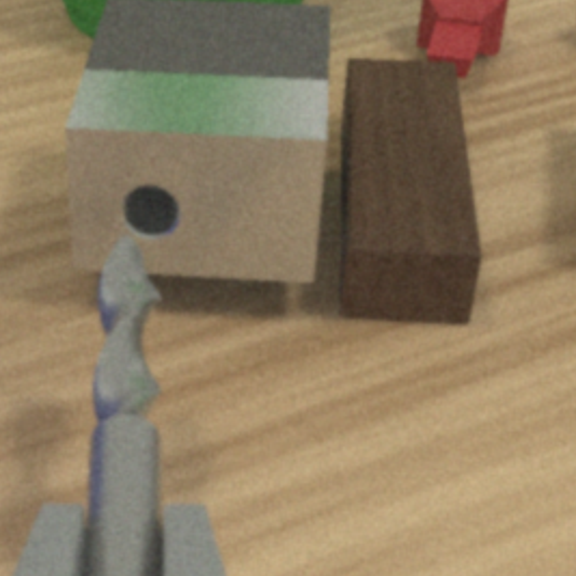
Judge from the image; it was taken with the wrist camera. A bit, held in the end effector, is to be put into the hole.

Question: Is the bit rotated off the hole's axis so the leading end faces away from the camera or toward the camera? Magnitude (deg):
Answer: 3° away

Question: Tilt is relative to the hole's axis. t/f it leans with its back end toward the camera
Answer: true

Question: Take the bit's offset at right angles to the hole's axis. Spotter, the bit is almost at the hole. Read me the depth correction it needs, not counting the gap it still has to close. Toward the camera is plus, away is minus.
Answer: -7.1 mm

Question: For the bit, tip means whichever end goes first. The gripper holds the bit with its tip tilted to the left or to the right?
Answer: The tip is tilted to the left.

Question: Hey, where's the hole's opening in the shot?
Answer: [150, 212]

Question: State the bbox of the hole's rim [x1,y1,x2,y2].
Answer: [123, 187, 177, 236]

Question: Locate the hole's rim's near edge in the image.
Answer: [155, 188]

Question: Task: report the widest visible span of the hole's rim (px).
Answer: 55

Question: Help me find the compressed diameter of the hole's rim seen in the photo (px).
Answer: 49

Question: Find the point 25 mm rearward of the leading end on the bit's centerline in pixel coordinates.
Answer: [127, 370]

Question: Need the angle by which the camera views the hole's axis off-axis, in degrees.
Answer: 30

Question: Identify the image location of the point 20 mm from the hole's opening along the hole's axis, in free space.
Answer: [134, 285]

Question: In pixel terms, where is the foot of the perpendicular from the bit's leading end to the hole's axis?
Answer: [130, 307]

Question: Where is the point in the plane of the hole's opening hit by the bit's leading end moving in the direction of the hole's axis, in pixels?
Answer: [151, 168]

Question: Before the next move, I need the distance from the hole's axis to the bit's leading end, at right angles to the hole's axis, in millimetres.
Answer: 7.2
